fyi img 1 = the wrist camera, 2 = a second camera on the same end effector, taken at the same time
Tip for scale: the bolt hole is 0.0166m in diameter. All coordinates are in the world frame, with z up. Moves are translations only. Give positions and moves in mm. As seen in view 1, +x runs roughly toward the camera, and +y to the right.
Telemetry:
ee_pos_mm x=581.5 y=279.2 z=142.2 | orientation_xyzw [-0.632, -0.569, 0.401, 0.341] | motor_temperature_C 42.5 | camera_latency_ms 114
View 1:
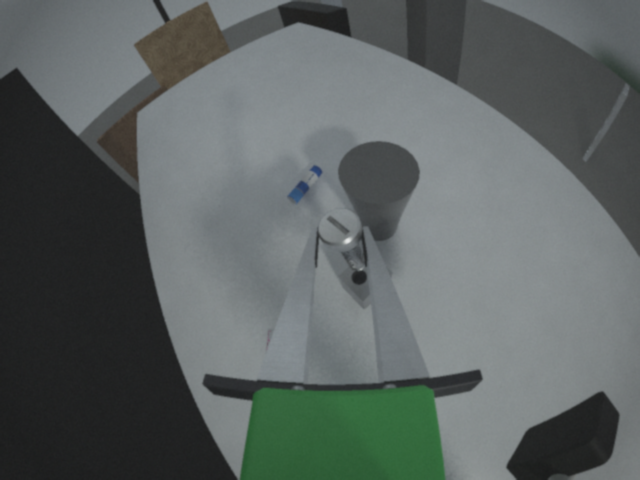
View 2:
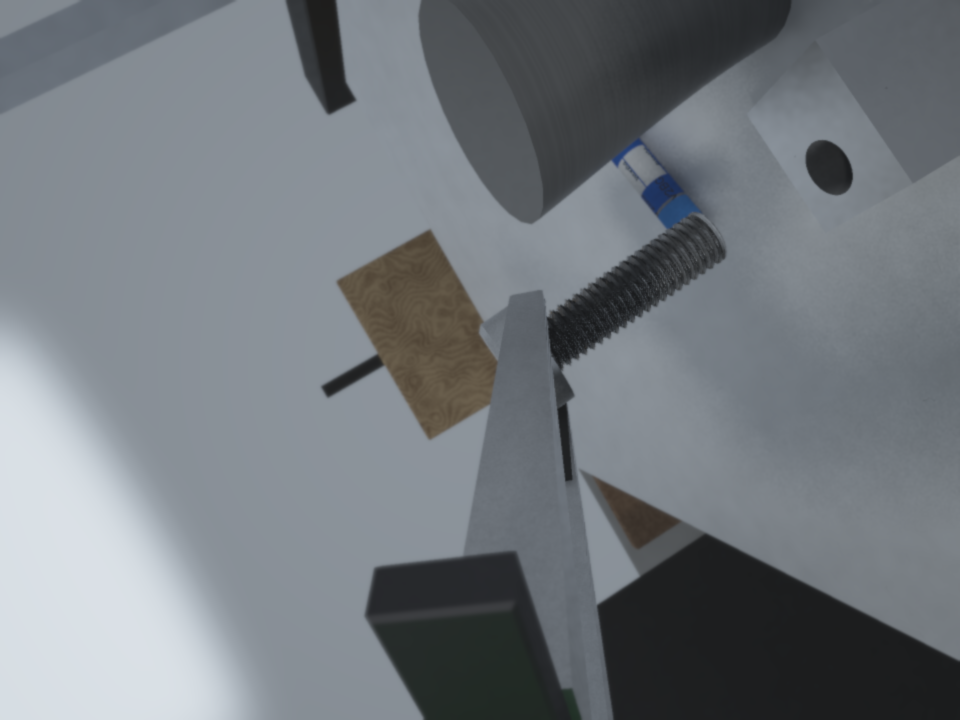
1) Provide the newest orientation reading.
[-0.632, -0.569, 0.401, 0.341]
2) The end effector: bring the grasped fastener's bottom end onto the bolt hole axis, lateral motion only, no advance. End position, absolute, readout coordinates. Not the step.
x=582.1 y=278.7 z=142.2
